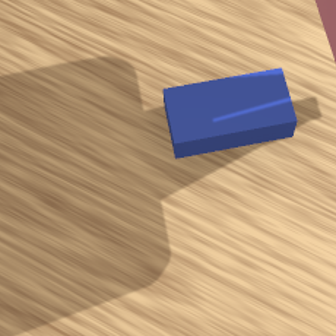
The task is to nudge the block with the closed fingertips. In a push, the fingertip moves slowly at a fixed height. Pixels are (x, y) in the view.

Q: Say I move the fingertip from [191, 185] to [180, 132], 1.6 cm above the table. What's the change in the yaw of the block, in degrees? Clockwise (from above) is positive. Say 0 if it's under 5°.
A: 20

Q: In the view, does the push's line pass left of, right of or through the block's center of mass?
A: Left of it

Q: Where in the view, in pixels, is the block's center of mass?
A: [228, 113]

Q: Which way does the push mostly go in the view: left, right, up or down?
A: up
